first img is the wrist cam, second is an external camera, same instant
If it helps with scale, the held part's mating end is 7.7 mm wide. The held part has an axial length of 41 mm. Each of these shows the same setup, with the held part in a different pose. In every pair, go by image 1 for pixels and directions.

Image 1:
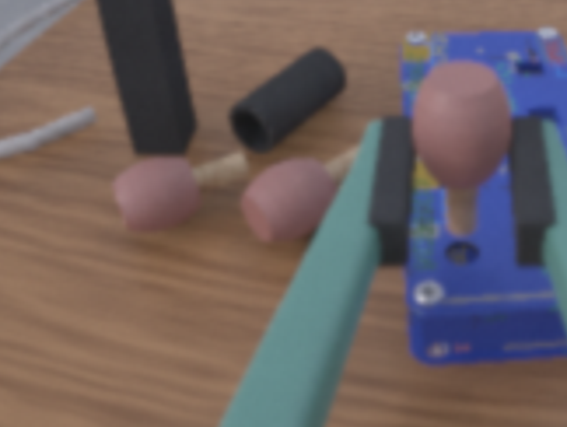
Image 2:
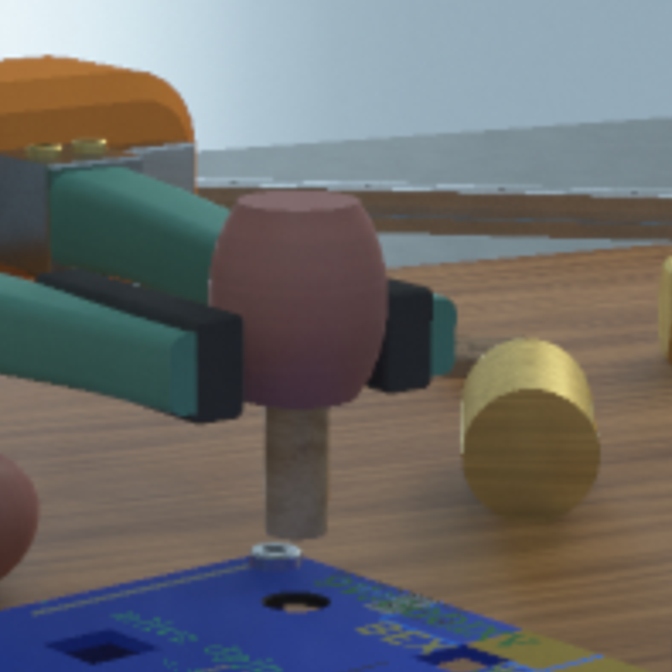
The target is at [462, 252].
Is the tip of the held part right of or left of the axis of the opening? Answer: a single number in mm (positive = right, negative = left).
0

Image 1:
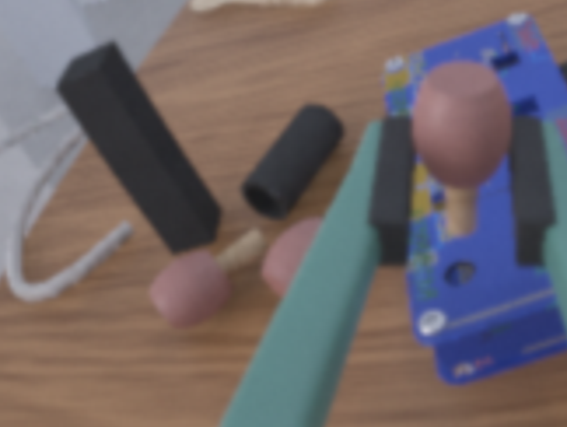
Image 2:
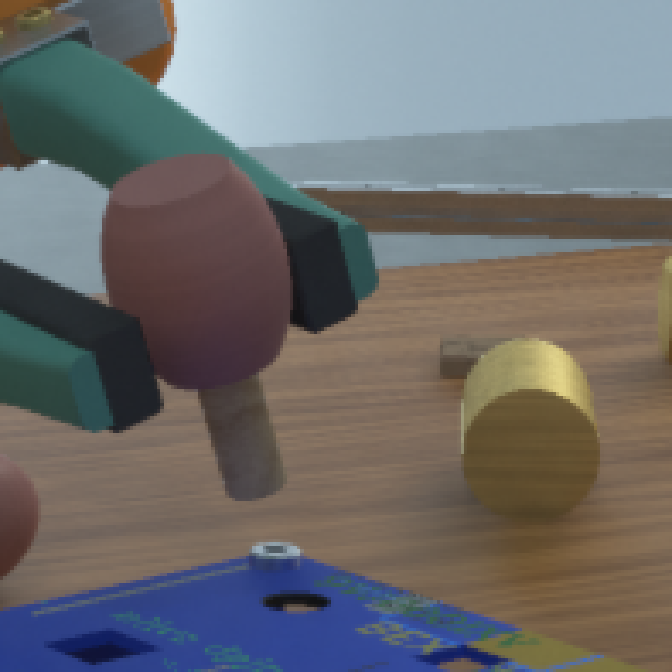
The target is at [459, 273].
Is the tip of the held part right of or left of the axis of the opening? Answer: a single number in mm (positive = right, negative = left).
6

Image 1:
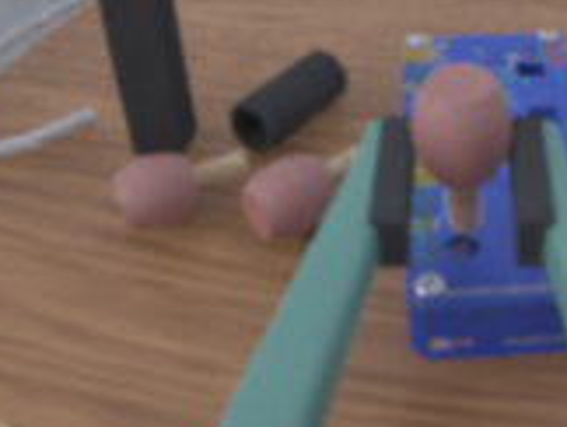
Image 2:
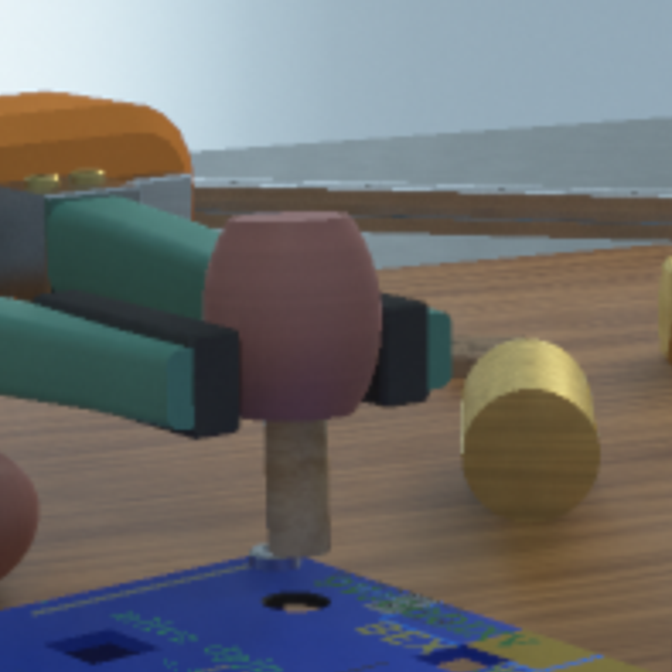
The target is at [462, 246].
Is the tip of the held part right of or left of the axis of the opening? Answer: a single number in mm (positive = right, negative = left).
0

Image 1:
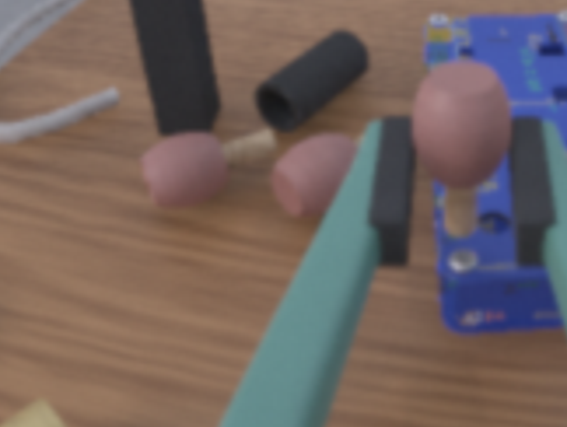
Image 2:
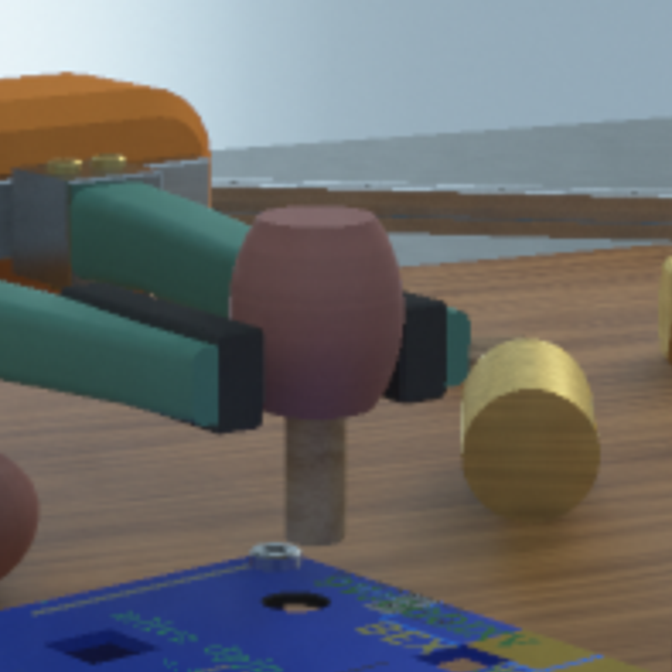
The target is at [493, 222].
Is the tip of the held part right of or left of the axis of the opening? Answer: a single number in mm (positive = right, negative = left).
-8

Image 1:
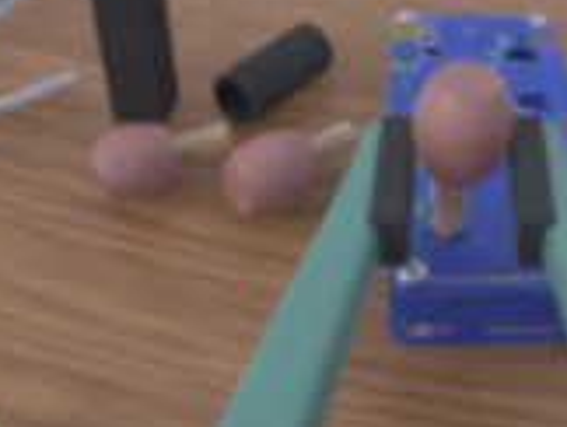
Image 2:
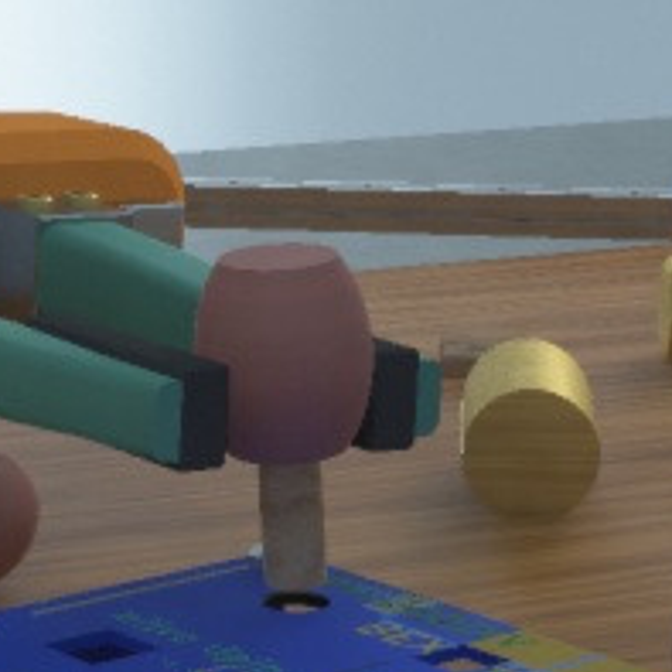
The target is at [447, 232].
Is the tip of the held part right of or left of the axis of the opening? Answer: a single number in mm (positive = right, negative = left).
0

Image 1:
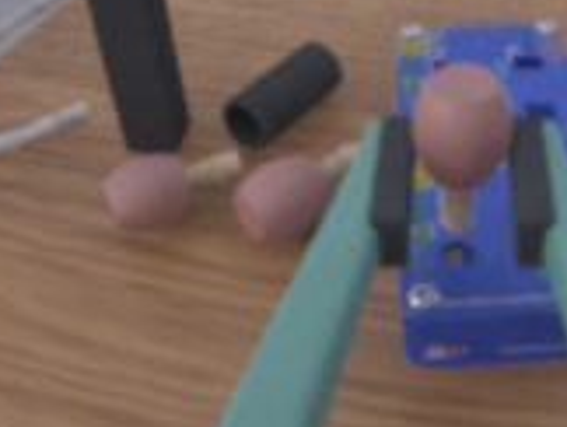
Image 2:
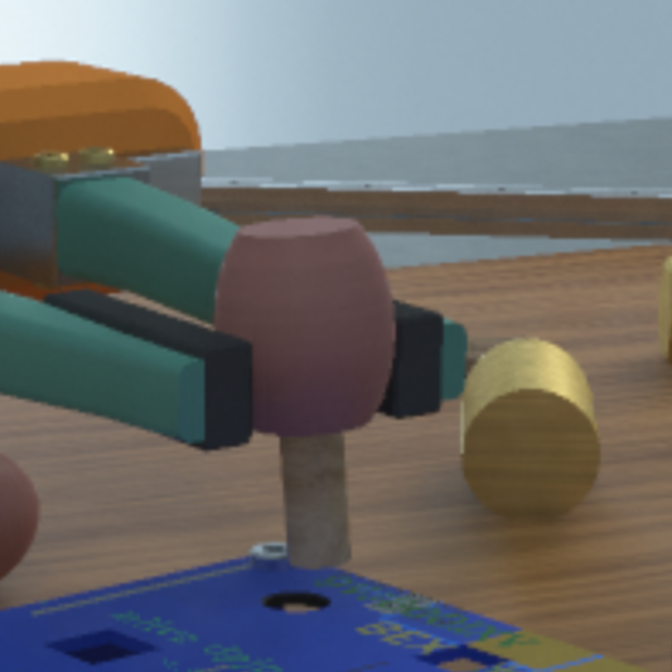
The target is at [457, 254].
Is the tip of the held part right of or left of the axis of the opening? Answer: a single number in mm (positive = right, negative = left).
0
